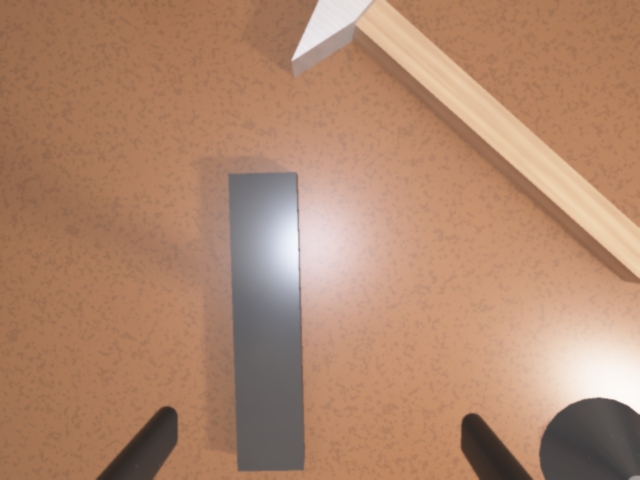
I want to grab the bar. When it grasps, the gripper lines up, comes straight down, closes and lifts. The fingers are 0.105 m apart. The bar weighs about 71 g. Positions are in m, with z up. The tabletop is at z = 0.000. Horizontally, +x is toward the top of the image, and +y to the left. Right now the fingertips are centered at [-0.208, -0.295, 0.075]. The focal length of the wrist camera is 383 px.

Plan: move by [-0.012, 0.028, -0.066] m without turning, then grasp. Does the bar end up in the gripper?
Yes.

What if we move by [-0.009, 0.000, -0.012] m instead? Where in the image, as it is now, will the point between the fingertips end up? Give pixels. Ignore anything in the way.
[319, 435]

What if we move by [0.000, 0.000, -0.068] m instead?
[320, 364]

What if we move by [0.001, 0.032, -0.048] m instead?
[256, 378]
